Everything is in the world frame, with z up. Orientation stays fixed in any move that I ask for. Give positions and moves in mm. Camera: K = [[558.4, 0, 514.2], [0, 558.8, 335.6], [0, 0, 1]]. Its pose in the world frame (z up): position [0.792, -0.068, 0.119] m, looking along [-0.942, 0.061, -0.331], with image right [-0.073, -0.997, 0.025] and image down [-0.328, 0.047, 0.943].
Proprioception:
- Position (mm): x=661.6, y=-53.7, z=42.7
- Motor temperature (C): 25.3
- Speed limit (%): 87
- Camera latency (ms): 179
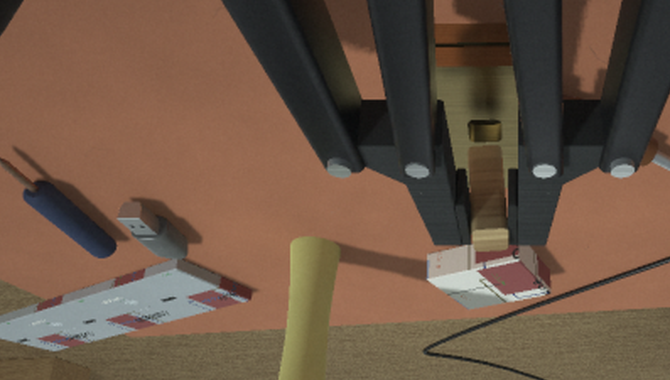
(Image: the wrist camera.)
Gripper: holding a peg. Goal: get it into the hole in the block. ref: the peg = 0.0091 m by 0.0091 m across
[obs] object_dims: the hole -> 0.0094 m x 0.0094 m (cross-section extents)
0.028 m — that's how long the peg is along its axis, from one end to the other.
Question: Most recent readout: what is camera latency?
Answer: 179 ms

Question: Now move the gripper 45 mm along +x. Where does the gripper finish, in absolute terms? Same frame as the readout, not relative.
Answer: x=706.6, y=-53.7, z=42.7

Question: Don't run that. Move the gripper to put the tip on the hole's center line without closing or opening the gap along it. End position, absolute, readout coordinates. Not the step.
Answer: x=661.7, y=-53.7, z=42.7
